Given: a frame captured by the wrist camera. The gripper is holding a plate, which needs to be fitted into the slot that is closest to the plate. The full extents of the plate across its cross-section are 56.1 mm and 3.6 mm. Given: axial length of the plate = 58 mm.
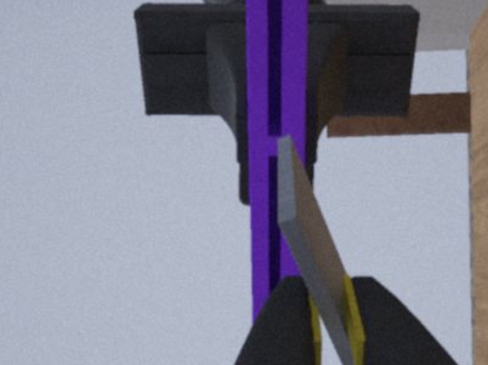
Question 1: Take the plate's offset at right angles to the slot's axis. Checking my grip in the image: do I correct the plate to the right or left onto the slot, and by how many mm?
Left, 14.6 mm

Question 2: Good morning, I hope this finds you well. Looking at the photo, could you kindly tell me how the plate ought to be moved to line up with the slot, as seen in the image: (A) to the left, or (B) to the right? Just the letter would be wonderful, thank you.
A

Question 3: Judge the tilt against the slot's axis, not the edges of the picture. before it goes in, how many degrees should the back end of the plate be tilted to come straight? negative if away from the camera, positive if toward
+1.9°

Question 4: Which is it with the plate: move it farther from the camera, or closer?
Move it farther from the camera, 14.1 mm.

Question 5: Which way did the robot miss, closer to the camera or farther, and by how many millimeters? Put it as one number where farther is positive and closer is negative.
-14.1 mm

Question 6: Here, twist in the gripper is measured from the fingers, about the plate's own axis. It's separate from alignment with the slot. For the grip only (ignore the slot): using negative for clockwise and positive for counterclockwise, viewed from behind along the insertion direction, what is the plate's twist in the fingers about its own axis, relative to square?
22.8°

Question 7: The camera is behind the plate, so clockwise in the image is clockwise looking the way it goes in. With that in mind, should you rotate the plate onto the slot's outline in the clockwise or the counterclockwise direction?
Rotate it in the clockwise direction.

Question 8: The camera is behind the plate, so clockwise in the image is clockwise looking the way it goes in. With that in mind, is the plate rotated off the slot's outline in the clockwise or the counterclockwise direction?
It's rotated off in the counterclockwise direction.

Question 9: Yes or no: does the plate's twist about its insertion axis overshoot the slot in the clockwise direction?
No
